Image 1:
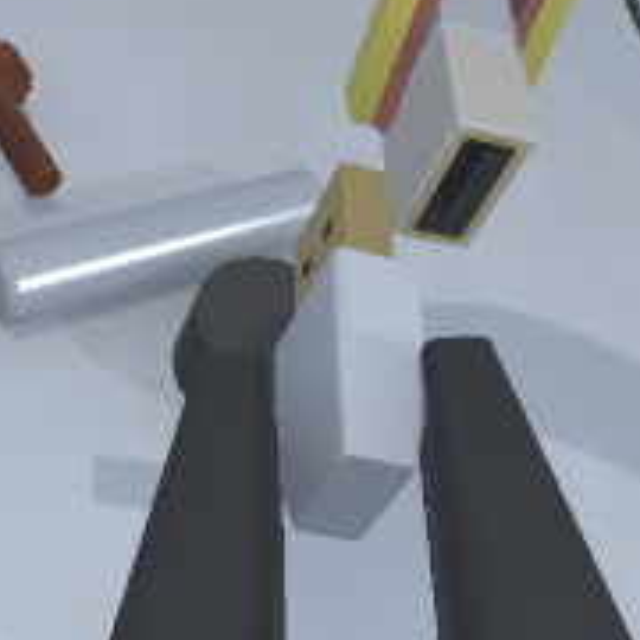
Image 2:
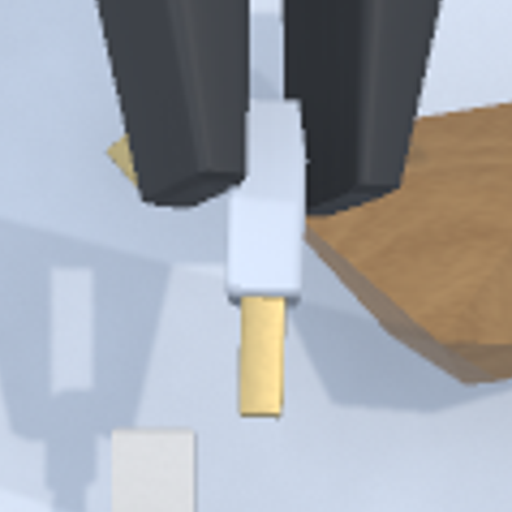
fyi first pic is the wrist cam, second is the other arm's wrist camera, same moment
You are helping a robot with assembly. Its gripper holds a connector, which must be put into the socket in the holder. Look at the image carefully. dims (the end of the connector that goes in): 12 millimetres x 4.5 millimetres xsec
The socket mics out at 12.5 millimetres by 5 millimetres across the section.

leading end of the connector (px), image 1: (338, 209)
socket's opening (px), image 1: (462, 190)
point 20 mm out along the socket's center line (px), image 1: (490, 363)
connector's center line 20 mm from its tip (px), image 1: (346, 381)
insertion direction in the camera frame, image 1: [0.00, -0.79, 0.61]
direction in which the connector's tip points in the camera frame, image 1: [0.02, -0.77, 0.64]
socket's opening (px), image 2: (155, 431)
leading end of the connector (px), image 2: (260, 416)
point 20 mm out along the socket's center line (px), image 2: (154, 233)
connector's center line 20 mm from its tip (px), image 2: (266, 223)
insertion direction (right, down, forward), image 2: [0.00, 1.00, 0.02]
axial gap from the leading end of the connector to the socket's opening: 2 mm
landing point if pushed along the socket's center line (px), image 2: (260, 432)
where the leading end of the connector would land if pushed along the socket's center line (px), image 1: (338, 197)
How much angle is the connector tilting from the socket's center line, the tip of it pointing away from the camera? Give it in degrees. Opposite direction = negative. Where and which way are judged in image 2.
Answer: 1
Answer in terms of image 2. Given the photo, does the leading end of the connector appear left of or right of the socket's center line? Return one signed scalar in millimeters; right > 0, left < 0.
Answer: 11
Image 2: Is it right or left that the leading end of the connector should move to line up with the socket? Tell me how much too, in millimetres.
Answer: 11 mm left
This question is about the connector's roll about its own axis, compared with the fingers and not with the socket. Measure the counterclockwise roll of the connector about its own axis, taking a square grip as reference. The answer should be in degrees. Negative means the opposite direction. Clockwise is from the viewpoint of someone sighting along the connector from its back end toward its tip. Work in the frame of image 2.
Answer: -25
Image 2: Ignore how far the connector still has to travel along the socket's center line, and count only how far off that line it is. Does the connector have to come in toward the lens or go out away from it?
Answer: in
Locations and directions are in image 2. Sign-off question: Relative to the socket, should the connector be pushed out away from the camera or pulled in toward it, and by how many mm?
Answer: In toward the camera, 4 mm
